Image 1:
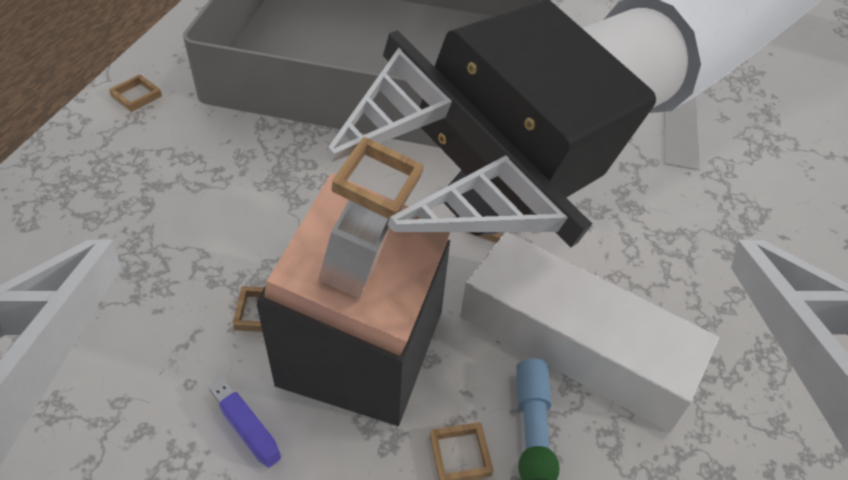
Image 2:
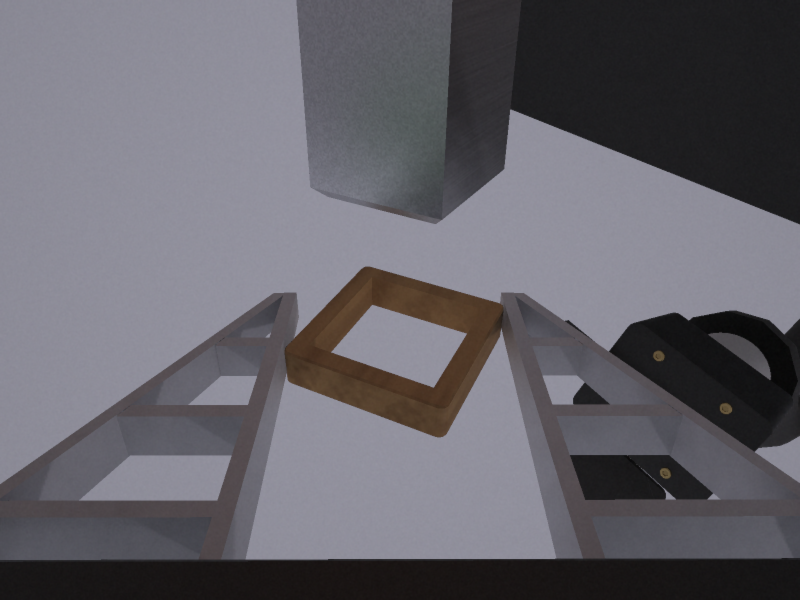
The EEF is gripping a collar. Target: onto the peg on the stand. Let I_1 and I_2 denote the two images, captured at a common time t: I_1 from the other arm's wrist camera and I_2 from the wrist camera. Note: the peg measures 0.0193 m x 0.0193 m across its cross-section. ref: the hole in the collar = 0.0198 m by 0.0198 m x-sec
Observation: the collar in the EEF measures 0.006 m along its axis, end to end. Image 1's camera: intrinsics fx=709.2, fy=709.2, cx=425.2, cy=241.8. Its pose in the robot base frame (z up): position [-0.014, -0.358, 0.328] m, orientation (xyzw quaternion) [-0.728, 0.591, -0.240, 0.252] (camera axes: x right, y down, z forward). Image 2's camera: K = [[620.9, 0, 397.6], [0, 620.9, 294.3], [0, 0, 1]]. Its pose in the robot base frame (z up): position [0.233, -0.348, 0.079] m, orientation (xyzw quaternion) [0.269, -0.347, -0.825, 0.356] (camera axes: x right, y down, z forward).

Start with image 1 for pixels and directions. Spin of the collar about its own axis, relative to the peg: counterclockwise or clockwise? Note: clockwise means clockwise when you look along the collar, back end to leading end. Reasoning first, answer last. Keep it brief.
Across its leading end, its midline runs from [346, 168] to [408, 198]
Matched to the peg, that would run from [344, 170] to [409, 196]
So it's rolled about 5° clockwise
Final answer: Clockwise
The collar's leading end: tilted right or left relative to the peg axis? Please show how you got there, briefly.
Leading end at [377, 183]
10 mm back along its center line: [381, 165]
If it were straight, that would be at [382, 165]
The difference has a component of 1.3 px left
At about 2.78 px/mm, that's 1.3 / 2.78 = 0.5 mm
Its back end leans asin(0.5 / 10) = 3° that way, so its leading end points right
Final answer: Right
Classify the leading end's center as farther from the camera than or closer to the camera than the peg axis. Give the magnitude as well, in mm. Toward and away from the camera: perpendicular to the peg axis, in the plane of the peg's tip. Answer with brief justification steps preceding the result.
Image 1: leading end at [377, 183], peg at [363, 222]
Image 2: leading end at [399, 326], peg at [410, 189]
Let g be the gap along the axis, d the offset away from image 1's camera, and s the offset to the right in image 1
s ≈ 0.2 mm
In image 1 it looks 15.5 mm out along the axis: 0.63 g + 0.78 d = 15.5
In image 2 it looks 20.7 mm out along the axis: 0.92 g + 0.31 d + 0.23 s = 20.7
Solving: g = 21.6 mm, d = 2.4 mm
Final answer: 2.4 mm farther
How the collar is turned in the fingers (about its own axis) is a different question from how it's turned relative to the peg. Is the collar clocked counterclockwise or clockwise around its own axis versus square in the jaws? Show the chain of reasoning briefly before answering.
Across its leading end, its midline runs from [346, 168] to [408, 198]
Square in the fingers, that would run from [356, 159] to [398, 206]
So it's rolled about 26° counterclockwise
Final answer: Counterclockwise
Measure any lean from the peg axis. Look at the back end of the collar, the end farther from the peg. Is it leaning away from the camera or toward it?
Toward it
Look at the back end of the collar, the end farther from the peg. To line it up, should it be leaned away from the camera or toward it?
Away
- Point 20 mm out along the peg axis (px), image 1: [374, 190]
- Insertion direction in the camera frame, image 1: [-0.26, 0.58, 0.77]
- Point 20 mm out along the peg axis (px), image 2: [408, 310]
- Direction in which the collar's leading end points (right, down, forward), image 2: [0.02, -0.81, -0.59]
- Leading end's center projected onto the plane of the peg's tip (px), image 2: [400, 195]
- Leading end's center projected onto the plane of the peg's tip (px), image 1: [365, 217]
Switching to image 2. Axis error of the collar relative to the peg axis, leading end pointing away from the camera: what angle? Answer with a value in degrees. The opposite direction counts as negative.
-4
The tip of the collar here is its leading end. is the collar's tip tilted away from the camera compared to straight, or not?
no
